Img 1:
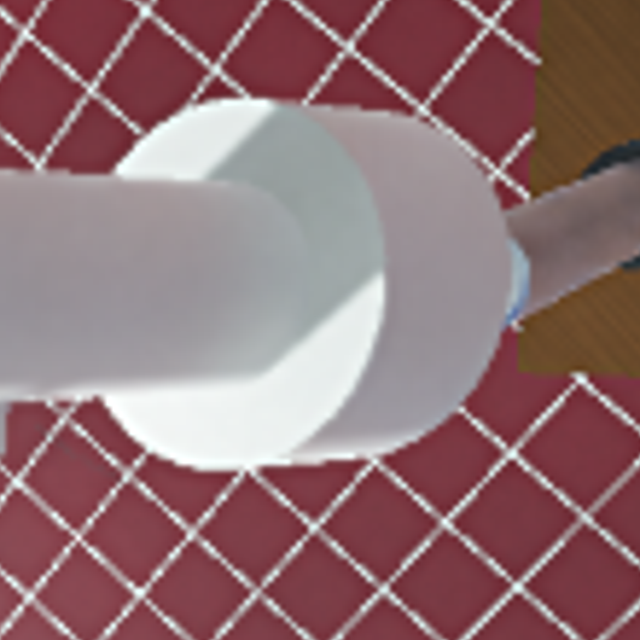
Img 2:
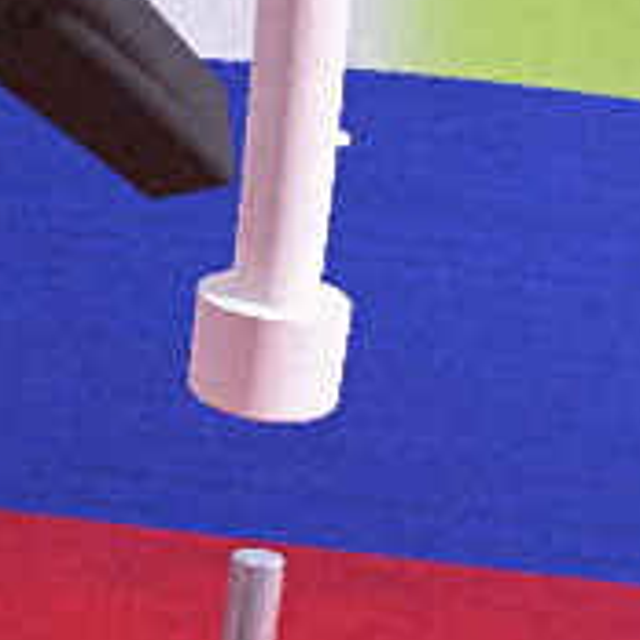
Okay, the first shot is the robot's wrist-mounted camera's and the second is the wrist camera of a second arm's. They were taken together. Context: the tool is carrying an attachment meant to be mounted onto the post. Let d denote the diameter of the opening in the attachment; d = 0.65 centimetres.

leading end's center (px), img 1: (354,287)
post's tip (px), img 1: (471,283)
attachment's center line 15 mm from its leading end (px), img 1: (180,287)
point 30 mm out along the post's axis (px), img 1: (291,369)
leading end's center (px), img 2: (262,391)
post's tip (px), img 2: (258,555)
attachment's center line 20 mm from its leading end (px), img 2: (282,221)
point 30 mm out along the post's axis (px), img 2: (283,300)
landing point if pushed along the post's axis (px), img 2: (244,557)
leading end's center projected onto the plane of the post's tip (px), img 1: (465,240)

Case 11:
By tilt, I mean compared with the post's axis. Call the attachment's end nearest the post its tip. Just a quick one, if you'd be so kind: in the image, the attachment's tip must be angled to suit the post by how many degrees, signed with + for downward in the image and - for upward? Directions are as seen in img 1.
-12°

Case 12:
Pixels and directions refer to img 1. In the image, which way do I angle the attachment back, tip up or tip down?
Tip up

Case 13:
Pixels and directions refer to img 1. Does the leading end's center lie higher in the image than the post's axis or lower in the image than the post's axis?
higher

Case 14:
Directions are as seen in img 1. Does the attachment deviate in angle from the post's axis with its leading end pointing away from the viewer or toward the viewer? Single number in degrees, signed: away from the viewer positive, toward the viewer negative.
-9

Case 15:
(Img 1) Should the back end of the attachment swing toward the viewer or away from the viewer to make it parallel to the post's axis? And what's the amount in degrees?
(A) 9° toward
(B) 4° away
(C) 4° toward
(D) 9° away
A
